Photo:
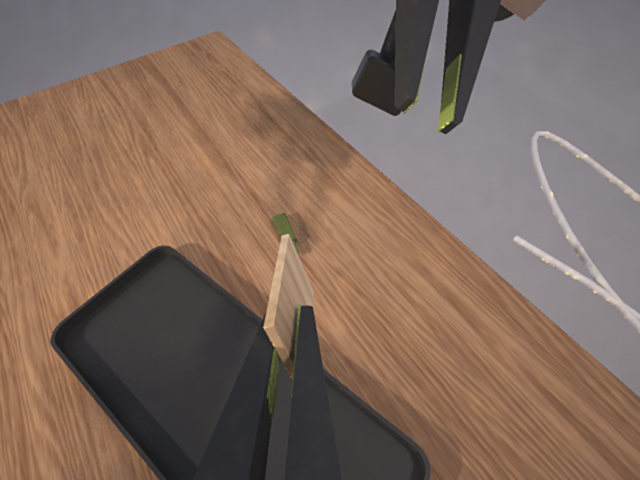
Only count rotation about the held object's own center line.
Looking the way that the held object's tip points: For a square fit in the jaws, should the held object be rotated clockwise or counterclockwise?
clockwise
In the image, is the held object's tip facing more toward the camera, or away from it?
away
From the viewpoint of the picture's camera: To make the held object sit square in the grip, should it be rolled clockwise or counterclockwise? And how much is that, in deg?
clockwise, 16 degrees
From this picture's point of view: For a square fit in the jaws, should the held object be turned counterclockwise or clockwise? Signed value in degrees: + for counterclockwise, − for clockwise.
-16
